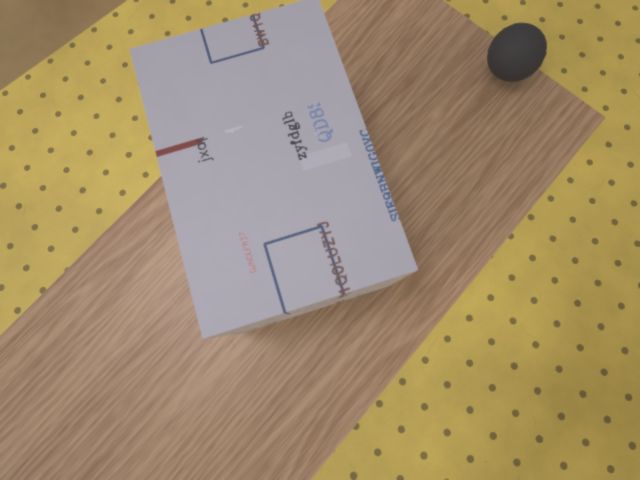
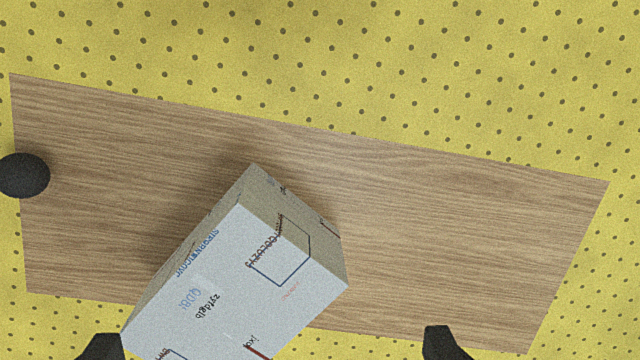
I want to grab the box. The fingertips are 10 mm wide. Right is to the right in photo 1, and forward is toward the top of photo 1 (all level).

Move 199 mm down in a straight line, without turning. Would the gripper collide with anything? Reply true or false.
false
